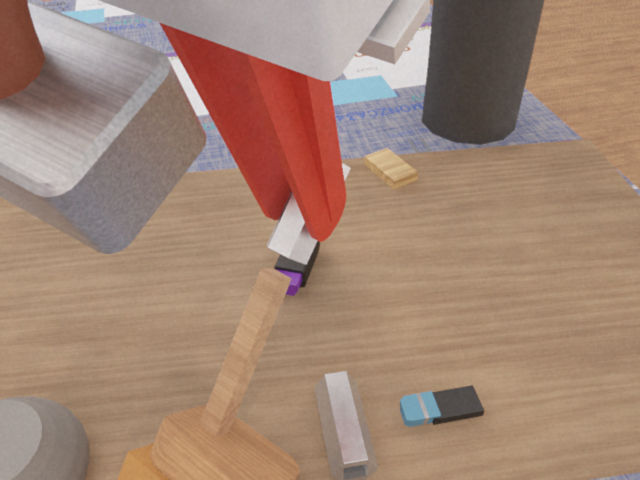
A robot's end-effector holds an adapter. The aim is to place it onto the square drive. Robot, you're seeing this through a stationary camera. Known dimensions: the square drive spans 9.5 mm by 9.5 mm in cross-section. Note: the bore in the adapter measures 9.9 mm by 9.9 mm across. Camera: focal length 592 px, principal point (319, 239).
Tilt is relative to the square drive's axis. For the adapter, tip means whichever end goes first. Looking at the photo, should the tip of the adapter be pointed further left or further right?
It should be pointed further right.
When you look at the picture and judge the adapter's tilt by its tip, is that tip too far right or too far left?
The tip is too far left.
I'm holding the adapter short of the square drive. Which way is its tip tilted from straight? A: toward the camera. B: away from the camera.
A
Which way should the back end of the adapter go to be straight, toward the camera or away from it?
Toward the camera, by 5°.
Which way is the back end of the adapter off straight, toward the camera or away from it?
Away from the camera, by 5°.
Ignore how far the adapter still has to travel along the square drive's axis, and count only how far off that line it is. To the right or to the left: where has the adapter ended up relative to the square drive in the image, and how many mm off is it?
To the right, 0.8 mm
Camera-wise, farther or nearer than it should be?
Farther
